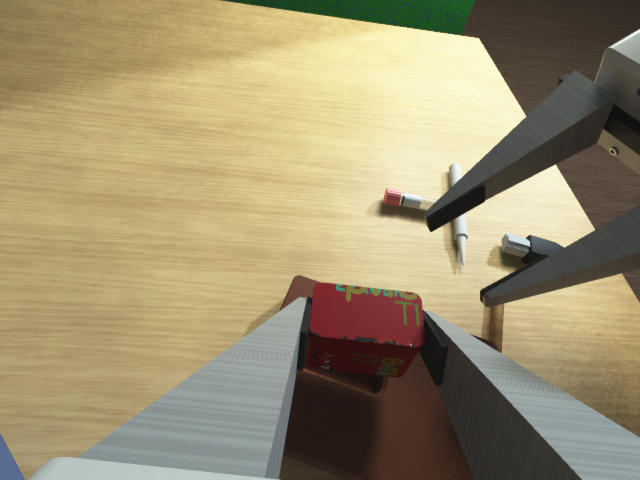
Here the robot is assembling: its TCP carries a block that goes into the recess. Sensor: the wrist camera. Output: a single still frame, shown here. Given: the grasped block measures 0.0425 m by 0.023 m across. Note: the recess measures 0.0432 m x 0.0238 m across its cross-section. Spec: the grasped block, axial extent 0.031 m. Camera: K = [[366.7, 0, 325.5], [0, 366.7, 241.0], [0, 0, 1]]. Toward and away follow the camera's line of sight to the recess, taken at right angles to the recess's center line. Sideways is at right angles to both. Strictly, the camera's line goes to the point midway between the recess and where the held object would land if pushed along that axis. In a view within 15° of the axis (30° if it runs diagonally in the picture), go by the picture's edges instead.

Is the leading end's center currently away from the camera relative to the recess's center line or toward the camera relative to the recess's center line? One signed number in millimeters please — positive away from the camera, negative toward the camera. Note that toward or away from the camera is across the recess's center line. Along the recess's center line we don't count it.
0
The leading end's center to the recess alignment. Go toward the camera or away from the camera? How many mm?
0 mm
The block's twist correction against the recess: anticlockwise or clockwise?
The twist correction is clockwise.
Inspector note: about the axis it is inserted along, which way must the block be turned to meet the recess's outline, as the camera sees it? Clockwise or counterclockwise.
clockwise
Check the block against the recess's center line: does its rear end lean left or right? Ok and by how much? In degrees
Left, 4.6°
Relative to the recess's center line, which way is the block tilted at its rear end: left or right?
Left
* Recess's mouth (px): [342, 354]
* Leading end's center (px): [356, 347]
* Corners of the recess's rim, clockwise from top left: [308, 317], [390, 347], [381, 394], [291, 362]
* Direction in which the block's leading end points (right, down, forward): [-0.07, 0.63, 0.77]
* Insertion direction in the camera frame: [-0.14, 0.60, 0.79]
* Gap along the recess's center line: 15 mm
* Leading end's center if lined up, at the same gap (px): [349, 342]
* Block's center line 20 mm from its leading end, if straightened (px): [366, 328]
